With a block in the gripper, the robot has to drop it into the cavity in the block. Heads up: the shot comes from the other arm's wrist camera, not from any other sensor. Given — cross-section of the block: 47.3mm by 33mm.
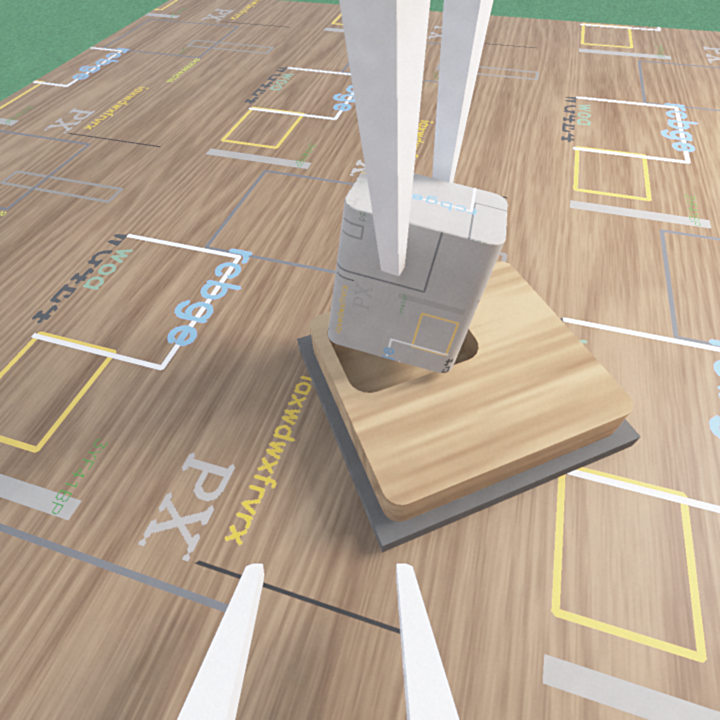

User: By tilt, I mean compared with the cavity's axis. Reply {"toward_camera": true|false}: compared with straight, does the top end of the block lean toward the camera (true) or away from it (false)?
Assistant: {"toward_camera": false}

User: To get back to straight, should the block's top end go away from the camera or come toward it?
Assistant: Toward

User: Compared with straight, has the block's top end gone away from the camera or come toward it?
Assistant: Away

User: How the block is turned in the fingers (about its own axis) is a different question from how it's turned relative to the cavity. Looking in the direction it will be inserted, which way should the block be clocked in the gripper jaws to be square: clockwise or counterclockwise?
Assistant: Clockwise

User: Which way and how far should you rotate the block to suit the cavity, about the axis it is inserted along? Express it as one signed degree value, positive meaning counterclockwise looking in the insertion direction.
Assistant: +36°

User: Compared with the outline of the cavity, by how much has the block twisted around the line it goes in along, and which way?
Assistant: Clockwise, 36°.

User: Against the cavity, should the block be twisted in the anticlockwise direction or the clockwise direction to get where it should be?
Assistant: anticlockwise

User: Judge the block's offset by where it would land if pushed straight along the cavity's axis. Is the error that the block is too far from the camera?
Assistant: No

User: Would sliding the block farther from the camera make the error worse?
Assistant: No

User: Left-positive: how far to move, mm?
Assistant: -2.6 mm

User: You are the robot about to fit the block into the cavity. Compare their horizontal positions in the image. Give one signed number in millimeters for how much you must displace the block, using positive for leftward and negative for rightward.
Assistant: -2.6 mm

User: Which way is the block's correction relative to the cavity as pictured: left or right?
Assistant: Right

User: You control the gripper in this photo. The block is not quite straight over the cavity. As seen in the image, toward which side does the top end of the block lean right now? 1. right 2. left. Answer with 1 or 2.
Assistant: 1

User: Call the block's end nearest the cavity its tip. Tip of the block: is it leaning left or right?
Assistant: Left.

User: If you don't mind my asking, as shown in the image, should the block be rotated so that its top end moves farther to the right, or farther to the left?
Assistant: Its top end should move 9° farther to the left.
